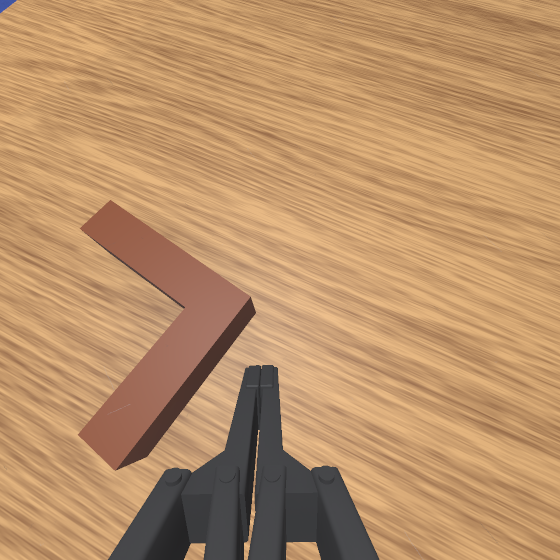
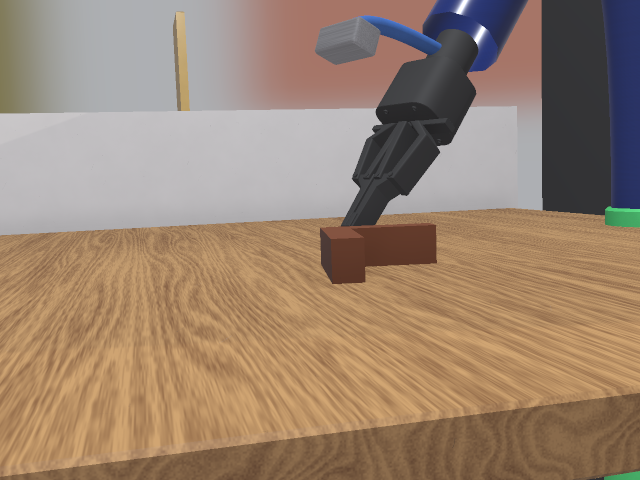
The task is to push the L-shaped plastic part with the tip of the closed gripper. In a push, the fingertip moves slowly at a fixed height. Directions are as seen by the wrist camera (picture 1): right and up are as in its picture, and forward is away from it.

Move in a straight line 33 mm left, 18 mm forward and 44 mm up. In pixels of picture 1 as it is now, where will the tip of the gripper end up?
(200, 288)

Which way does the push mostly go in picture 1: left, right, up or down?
up

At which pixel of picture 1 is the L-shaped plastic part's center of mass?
(169, 313)

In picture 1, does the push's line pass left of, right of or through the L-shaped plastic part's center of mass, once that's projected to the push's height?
Right of it

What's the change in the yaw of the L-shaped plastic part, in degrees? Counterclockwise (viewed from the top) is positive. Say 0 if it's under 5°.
25

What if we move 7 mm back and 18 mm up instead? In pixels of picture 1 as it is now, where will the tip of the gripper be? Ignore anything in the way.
(261, 350)
